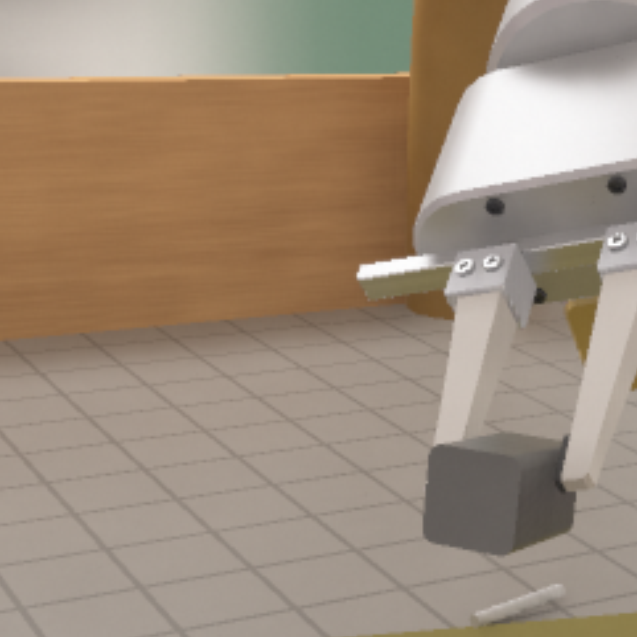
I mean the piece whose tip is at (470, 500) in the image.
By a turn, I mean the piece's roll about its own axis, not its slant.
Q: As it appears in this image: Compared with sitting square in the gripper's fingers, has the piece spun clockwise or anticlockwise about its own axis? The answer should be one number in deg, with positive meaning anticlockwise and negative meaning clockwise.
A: -14.8
